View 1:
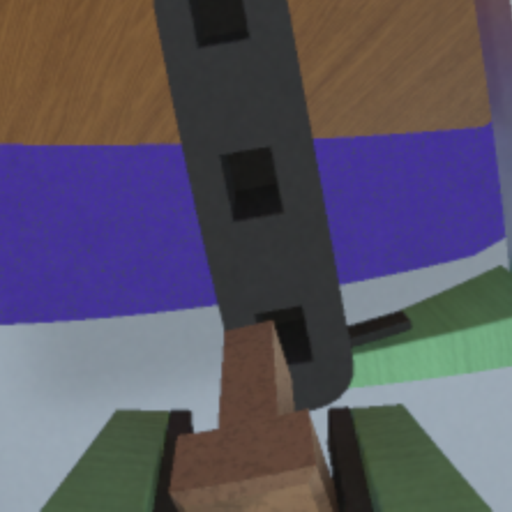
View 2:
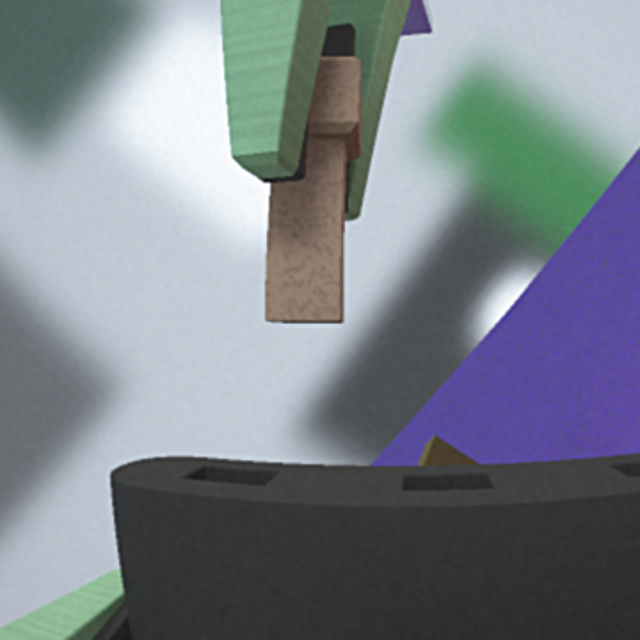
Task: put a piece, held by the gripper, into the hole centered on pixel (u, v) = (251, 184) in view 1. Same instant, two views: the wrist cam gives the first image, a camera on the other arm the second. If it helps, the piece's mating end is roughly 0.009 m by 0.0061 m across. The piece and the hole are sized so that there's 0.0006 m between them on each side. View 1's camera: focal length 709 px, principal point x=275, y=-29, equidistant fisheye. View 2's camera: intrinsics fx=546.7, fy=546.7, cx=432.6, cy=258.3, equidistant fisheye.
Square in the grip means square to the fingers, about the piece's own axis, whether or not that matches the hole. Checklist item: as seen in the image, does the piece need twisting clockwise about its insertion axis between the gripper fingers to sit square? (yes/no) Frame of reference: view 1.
Yes
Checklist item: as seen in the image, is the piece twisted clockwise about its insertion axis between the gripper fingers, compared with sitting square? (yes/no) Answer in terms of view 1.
No
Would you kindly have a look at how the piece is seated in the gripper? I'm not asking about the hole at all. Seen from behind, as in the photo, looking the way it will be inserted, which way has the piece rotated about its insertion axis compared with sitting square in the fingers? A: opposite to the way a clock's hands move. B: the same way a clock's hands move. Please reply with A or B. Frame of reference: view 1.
A
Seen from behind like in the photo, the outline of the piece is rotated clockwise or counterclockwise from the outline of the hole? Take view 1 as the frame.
counterclockwise
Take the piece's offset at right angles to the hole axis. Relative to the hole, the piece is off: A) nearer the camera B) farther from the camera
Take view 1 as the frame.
B
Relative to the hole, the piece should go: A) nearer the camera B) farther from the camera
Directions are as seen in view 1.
A
